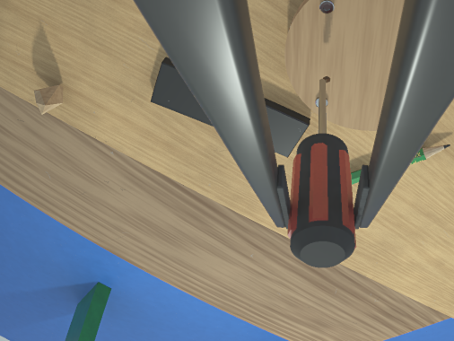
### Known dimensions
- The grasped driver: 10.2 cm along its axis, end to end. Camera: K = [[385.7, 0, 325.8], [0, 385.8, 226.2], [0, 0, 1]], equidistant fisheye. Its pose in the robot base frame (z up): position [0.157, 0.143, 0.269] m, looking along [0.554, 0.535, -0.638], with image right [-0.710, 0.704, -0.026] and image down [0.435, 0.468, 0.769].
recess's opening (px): (326, 79)
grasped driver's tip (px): (322, 81)
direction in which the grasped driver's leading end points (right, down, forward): [-0.01, -0.76, 0.65]
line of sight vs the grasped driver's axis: 28°
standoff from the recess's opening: 10 mm
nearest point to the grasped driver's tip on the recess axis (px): (326, 89)
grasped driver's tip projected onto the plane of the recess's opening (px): (323, 71)
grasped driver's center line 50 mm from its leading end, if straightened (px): (317, 144)
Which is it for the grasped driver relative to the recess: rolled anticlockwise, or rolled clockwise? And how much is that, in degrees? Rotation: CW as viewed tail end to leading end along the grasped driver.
Can't tell exactly from this view: somewhere between 24° clockwise and 19° anticlockwise. I'd look again from closer, or from another side.
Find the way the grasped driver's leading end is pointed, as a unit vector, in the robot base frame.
[0.03, -0.02, -1.00]
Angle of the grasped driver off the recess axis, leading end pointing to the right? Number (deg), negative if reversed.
-2
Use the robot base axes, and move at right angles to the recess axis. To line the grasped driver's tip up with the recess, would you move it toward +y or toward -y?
+y
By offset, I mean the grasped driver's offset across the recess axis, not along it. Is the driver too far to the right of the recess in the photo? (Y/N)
N
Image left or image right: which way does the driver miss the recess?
Image left
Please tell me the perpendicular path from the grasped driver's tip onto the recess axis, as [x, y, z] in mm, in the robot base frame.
[2.0, 4.5, 0.0]
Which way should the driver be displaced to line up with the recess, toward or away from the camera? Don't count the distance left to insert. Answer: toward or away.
away
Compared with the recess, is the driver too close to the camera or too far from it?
Too close
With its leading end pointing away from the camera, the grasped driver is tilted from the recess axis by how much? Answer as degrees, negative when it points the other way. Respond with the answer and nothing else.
1
